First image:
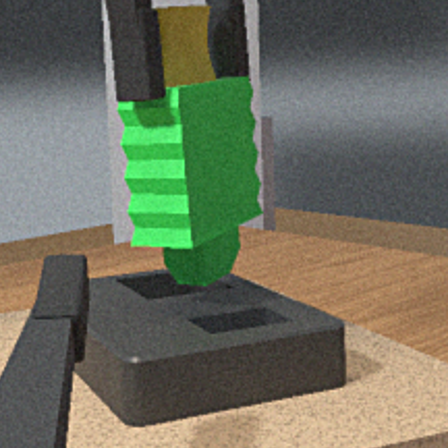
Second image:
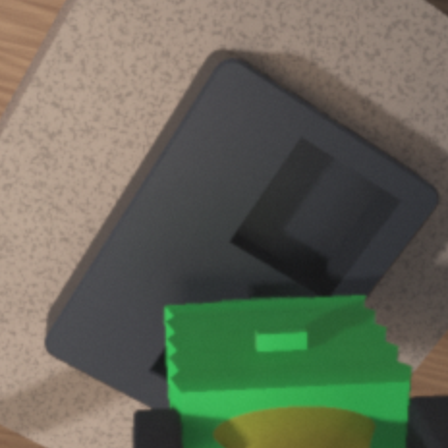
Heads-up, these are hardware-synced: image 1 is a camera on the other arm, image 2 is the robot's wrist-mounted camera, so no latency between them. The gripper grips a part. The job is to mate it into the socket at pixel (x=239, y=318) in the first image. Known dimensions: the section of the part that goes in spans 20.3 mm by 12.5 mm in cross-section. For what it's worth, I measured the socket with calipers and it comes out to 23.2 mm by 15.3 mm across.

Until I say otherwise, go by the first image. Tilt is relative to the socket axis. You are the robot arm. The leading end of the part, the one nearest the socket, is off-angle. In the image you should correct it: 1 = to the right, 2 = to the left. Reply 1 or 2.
2
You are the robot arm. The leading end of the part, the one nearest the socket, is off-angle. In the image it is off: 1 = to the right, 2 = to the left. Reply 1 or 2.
1
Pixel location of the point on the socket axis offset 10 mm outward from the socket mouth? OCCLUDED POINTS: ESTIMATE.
(238, 279)
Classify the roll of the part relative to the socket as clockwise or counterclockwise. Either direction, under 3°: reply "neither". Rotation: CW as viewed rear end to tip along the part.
counterclockwise
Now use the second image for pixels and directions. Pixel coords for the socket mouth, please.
(209, 367)
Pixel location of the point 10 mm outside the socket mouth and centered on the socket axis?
(214, 387)
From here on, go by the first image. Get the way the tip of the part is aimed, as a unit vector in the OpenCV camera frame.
[0.10, 0.98, 0.14]
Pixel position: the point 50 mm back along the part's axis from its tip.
(188, 94)
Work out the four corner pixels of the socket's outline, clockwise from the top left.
(185, 317), (264, 305), (295, 319), (212, 333)
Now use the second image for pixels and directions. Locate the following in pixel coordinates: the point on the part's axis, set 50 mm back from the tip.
(291, 423)
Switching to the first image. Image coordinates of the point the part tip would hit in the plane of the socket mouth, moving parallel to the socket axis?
(205, 301)
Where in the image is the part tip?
(205, 277)
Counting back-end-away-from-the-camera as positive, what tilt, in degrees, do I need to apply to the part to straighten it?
2 degrees
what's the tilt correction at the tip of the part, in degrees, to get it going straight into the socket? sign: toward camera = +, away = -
+2°
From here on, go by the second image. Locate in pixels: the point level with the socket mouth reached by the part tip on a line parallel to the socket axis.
(251, 304)
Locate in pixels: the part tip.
(256, 316)
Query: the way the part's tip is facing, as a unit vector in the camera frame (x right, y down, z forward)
[0.02, -0.39, 0.92]
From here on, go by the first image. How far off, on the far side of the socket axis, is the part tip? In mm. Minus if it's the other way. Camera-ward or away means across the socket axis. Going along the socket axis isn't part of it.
16.2
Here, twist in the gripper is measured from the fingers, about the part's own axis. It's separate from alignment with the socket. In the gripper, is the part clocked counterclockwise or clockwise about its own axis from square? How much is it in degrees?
0°
